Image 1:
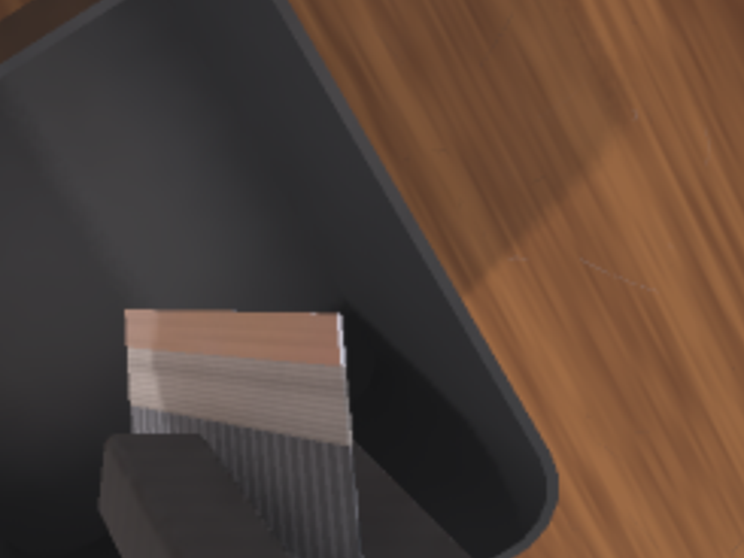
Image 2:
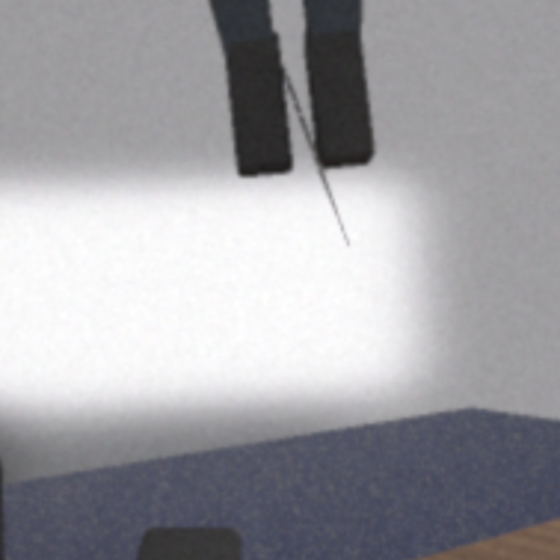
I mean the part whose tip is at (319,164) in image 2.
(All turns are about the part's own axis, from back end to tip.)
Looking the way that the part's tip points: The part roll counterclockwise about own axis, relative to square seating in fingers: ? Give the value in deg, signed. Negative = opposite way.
-14.7
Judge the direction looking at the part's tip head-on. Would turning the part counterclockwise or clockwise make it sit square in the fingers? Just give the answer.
Clockwise
